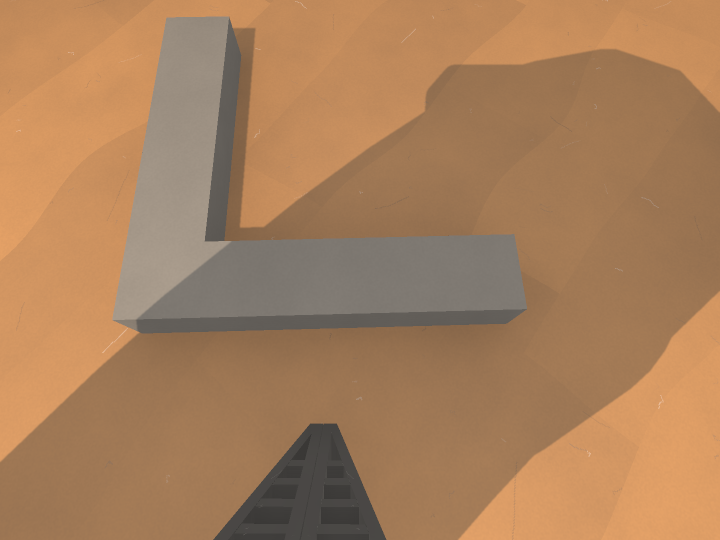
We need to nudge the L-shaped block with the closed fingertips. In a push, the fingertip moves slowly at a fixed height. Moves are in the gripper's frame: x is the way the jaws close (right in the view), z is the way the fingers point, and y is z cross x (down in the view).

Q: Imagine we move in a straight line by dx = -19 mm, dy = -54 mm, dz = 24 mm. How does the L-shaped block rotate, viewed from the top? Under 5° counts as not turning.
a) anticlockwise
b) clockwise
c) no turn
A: c

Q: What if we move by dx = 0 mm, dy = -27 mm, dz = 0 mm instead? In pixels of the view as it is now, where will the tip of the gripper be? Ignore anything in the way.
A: (323, 352)

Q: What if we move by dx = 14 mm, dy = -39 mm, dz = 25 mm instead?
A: (371, 301)
